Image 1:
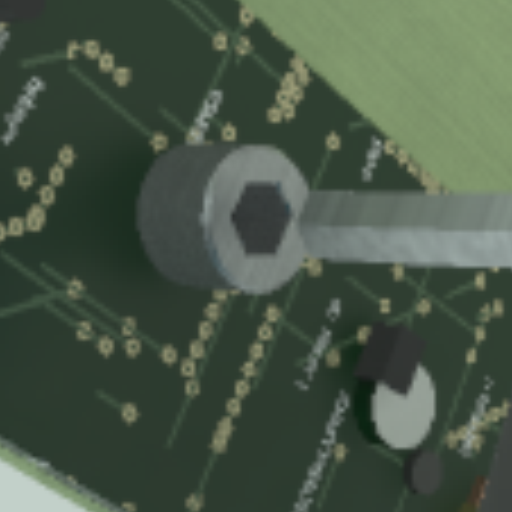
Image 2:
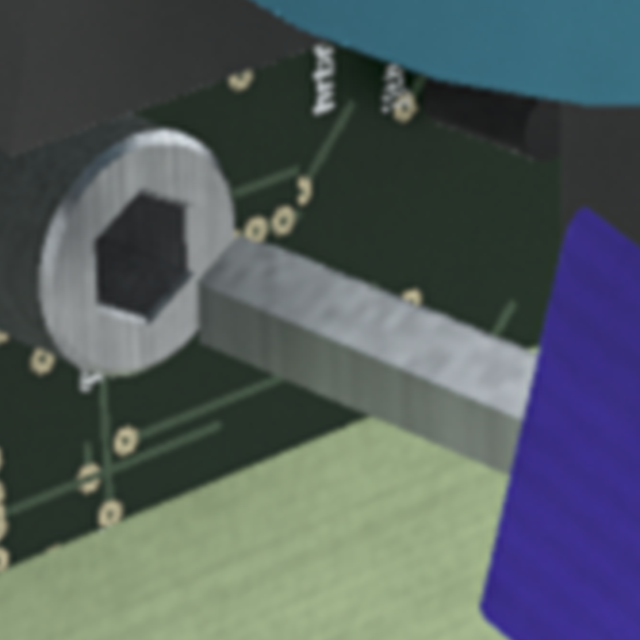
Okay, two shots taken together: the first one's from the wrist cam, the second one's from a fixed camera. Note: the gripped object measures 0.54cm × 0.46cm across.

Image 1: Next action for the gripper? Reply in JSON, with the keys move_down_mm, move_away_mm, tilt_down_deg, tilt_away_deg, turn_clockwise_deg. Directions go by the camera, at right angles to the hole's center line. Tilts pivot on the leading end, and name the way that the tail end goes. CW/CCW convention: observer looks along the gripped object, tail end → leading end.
{"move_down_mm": -0.1, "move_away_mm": 0.0, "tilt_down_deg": 0, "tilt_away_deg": 0, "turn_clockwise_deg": 0}
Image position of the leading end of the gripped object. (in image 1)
(320, 224)
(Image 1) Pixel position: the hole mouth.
(263, 219)
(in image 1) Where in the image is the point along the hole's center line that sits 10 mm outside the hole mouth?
(366, 224)
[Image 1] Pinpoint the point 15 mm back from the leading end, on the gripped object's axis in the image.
(491, 229)
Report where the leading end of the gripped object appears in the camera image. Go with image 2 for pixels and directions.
(235, 292)
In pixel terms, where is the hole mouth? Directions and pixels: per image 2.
(145, 257)
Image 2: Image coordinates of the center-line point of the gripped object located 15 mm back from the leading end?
(489, 400)
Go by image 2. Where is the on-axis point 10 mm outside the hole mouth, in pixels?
(306, 325)
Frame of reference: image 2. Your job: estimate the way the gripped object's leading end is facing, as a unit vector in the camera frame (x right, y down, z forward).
[-0.71, -0.31, 0.63]
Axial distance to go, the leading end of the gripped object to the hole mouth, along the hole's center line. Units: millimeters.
5.7 mm
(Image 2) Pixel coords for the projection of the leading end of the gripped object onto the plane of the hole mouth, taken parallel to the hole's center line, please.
(144, 254)
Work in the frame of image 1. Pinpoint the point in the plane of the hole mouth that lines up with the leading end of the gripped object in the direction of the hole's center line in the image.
(262, 221)
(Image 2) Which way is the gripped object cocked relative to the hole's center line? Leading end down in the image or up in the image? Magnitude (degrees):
down, 0.1°
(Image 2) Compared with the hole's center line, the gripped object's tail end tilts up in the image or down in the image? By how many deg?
up, 0.1°
